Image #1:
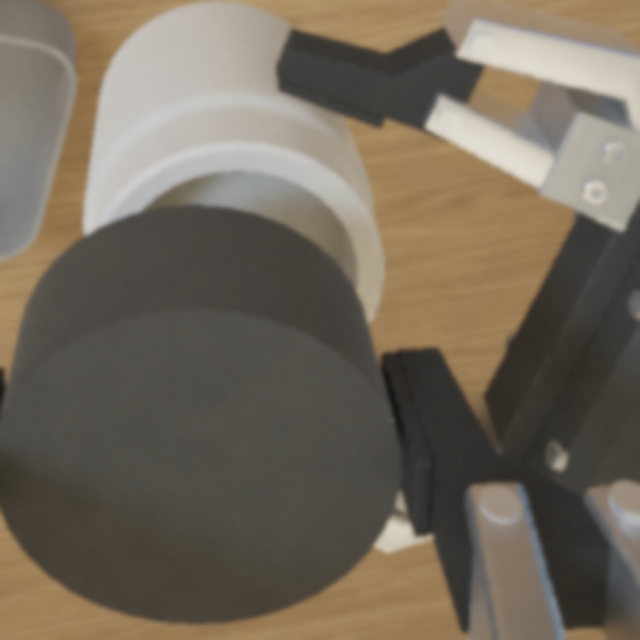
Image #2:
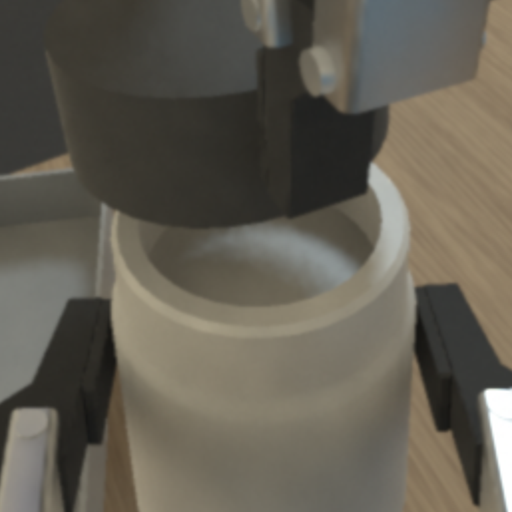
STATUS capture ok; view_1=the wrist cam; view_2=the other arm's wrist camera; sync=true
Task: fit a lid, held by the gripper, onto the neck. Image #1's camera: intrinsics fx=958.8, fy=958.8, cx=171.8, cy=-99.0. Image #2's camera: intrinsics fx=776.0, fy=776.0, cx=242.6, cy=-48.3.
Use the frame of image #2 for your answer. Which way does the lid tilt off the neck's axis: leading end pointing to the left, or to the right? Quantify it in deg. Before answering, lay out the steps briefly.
Leading end at [228, 117]
20 mm back along its center line: [215, 14]
If it were straight, that would be at [222, 13]
The difference has a component of 7.2 px to the left
At about 6.14 px/mm, that's 7.2 / 6.14 = 1.2 mm
Its back end leans asin(1.2 / 20) = 3° that way, so its leading end points to the right
=> Right, 3 degrees
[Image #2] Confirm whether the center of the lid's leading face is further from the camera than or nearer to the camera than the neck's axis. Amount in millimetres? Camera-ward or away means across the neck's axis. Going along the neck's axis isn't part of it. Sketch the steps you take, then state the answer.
Image #2: leading end at [228, 117], neck at [259, 210]
Image #1: leading end at [193, 353], neck at [235, 280]
Let g be the gap along the axis, d the offset away from image #2's camera, and s the offset to the right in image #2
s ≈ -4.5 mm
In image #2 it looks 15.4 mm out along the axis: 0.76 g + 0.64 d + 0.01 s = 15.4
In image #1 it looks -7.7 mm across the axis (right is positive): -0.9 d + 0.43 s = -7.7
Solving: g = 14.9 mm, d = 6.4 mm
=> Further, 6.4 mm
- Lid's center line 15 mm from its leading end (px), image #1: [195, 434]
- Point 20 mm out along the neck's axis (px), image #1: [245, 365]
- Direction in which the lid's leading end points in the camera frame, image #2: [0.10, 0.92, 0.37]
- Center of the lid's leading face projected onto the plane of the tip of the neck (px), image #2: [232, 188]
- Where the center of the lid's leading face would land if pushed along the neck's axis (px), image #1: [191, 291]
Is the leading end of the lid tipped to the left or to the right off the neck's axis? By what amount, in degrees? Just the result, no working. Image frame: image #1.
Right, 1 degree
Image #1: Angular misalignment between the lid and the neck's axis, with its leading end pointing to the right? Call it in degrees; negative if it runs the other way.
1
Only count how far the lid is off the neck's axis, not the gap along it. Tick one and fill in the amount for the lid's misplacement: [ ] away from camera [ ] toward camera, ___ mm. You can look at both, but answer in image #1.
Away from camera, 1.6 mm
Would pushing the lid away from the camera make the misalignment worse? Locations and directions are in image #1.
Yes
